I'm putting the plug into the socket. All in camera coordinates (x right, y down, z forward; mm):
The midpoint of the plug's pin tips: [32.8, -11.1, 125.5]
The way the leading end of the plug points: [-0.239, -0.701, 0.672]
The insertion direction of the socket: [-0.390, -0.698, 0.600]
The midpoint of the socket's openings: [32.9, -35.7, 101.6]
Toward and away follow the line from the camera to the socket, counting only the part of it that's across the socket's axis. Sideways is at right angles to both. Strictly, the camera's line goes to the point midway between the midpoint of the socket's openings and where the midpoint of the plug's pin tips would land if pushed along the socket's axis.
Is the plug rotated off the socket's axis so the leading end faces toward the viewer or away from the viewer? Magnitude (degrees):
away, 8°
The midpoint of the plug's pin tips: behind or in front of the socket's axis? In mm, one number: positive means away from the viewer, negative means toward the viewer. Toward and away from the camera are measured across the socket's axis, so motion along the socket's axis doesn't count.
24.1
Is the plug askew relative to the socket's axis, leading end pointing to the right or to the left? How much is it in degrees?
right, 5°
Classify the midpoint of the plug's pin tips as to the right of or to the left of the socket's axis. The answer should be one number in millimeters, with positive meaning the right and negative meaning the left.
-24.2
